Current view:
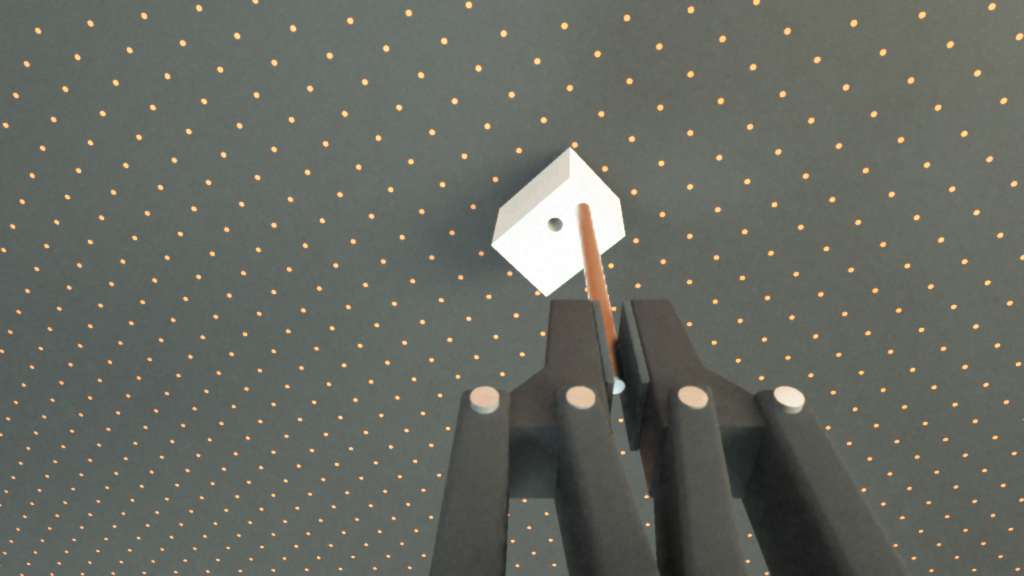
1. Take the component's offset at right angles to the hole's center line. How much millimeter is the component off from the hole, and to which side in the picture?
8 mm to the right
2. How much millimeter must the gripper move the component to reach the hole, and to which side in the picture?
8 mm to the left
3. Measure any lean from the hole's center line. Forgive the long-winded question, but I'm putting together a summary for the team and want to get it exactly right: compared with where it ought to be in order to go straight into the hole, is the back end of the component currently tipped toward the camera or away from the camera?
Away
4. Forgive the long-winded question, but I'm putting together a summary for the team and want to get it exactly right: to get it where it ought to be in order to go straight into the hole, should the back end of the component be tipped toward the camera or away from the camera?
Toward
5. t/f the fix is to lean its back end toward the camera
true
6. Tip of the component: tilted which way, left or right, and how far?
4° to the left
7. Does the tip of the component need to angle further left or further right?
Further right
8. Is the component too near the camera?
Yes
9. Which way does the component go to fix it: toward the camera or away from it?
Away from the camera, 8 mm.
